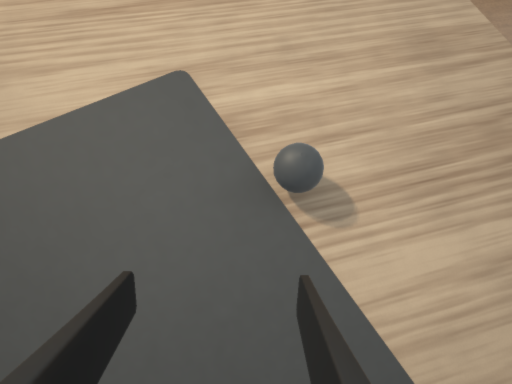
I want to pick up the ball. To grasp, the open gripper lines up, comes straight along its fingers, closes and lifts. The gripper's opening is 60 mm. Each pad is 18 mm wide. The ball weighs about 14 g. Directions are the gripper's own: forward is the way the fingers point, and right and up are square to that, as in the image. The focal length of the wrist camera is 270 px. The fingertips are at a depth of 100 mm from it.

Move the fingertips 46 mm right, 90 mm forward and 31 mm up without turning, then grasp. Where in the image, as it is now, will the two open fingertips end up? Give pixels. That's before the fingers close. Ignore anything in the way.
(257, 168) and (347, 171)

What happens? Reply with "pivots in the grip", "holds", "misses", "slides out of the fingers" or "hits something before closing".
slides out of the fingers

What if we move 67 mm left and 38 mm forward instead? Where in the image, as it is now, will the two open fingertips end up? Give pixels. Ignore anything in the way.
(29, 240) and (151, 243)

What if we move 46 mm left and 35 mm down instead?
(23, 365) and (176, 366)
